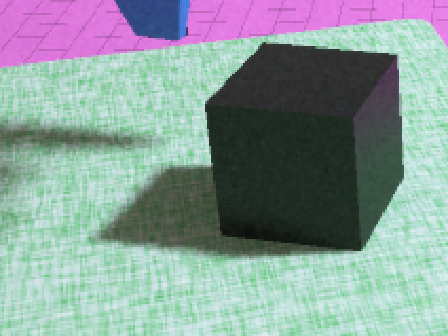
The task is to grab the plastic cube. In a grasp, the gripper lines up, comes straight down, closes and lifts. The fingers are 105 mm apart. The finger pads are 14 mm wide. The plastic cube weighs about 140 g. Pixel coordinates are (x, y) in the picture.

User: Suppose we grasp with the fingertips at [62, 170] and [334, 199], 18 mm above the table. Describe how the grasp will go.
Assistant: A finger hits the plastic cube on the way in.
